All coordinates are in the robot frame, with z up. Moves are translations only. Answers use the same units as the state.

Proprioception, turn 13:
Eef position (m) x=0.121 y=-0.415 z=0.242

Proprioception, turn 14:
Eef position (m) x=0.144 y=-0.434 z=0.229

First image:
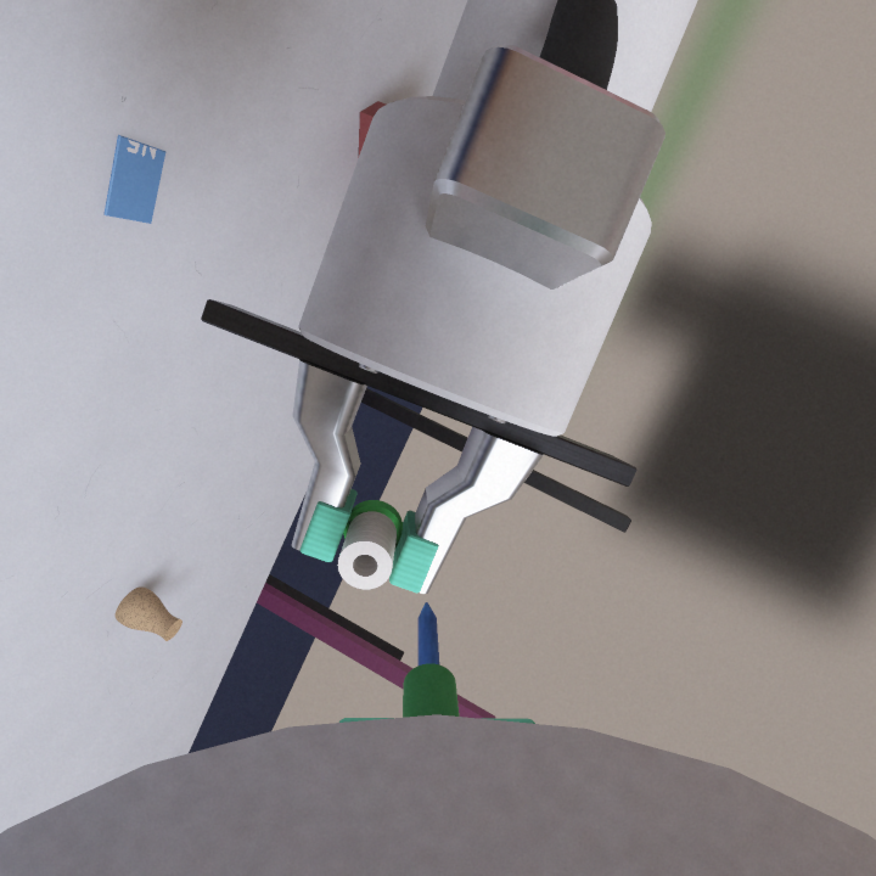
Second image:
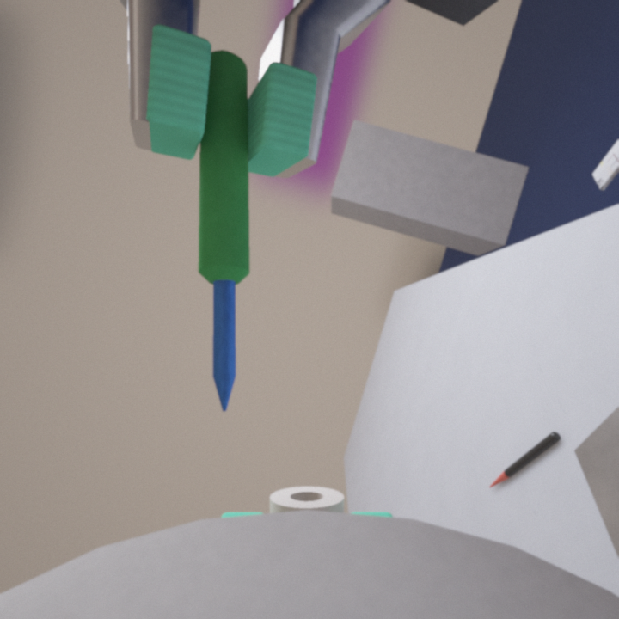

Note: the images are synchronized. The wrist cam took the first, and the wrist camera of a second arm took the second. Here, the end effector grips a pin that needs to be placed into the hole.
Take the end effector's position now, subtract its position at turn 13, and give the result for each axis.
x=0.023 y=-0.019 z=-0.013
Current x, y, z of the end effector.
x=0.144 y=-0.434 z=0.229
